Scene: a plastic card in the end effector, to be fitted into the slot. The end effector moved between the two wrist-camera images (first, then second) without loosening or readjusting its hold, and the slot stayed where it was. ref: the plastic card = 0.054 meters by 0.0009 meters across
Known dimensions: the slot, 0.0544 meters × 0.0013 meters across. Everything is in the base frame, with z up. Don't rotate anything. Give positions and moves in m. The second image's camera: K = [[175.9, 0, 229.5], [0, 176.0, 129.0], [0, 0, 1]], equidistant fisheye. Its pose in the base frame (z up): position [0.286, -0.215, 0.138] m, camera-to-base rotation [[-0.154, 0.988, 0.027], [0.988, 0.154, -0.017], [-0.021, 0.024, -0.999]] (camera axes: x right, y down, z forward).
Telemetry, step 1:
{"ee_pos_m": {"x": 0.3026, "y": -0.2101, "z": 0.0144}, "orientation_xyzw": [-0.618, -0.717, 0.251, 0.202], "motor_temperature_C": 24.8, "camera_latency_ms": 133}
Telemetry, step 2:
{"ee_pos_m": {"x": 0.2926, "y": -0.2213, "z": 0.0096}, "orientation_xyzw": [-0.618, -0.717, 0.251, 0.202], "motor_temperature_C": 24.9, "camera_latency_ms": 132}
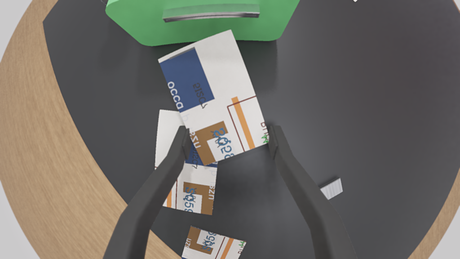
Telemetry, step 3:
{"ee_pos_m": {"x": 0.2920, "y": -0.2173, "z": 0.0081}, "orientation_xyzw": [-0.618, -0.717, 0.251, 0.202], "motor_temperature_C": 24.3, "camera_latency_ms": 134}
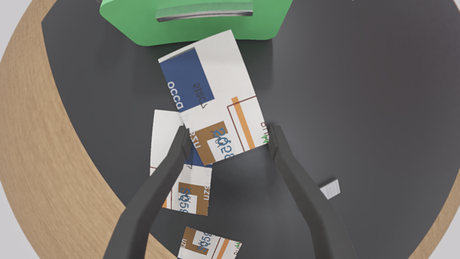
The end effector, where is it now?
{"x": 0.2920, "y": -0.2173, "z": 0.0081}
